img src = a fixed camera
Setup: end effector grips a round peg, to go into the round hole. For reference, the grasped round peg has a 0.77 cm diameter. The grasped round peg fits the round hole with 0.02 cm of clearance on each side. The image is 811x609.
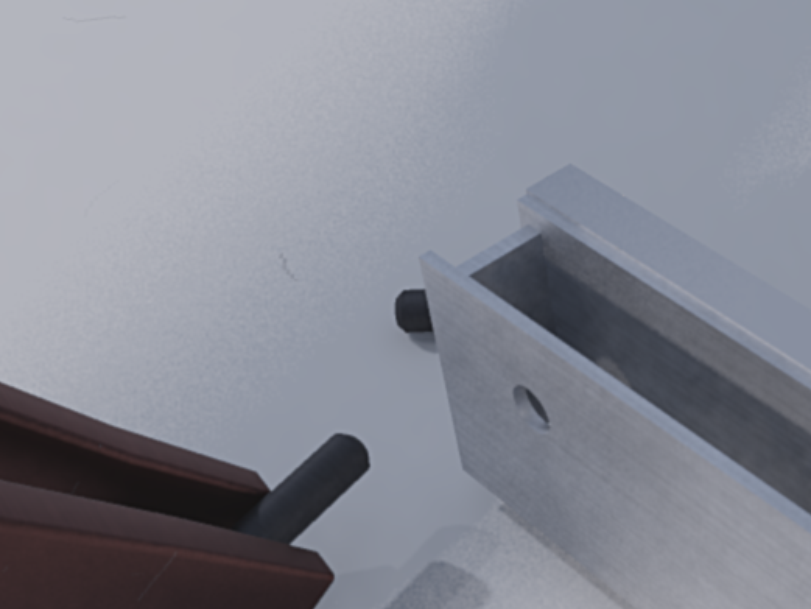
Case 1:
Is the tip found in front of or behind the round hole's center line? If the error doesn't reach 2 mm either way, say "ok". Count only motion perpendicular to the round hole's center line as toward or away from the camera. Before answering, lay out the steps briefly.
Tip at [356, 447], round hole at [531, 409]
Gap along the axis ≈ 13.8 mm
Pushed straight in, it lands at [428, 402]
Its miss has a component of 82.0 px away from the viewer
Scale that way ≈ 2.56 px/mm
Offset = 82.0 / 2.56 = 32.0 mm
So: behind
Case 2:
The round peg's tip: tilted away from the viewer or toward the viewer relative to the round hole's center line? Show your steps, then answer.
If it were straight, the round peg would be seen about 72° from end-on
It's seen about 62° from end-on
Its back end leans 72 - 62 = 10° toward the viewer, so its tip points away from the viewer
So: away
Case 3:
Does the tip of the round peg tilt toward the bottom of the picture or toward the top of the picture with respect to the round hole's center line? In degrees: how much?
up, 10 deg
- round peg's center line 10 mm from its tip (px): [312, 488]
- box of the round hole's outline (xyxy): [513, 385, 550, 434]
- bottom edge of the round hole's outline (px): [546, 434]
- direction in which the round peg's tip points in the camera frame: [0.54, -0.57, 0.62]
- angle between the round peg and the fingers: 51 deg
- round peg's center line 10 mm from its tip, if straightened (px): [301, 481]
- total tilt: 14 deg
